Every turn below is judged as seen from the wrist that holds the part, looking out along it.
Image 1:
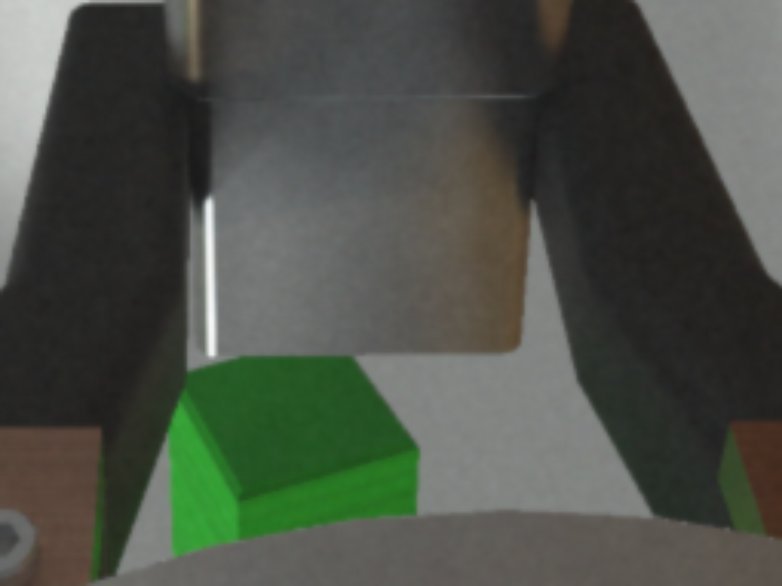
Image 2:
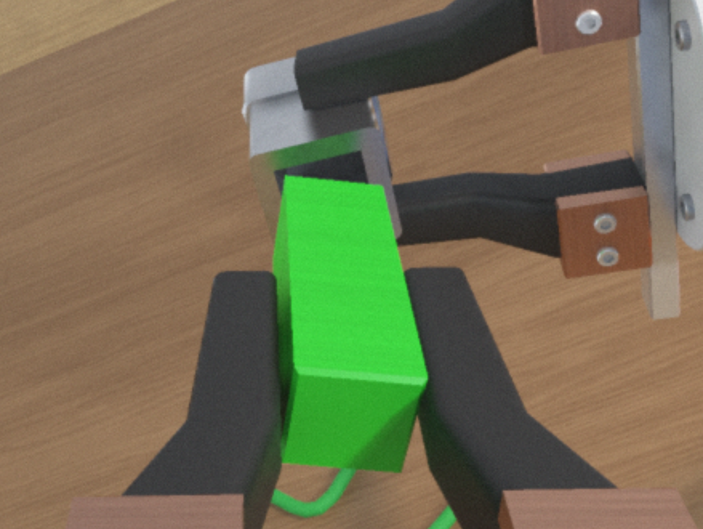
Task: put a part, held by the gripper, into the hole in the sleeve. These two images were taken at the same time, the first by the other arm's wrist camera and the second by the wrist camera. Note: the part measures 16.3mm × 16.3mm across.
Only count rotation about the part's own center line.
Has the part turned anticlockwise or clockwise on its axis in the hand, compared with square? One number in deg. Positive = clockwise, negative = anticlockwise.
8
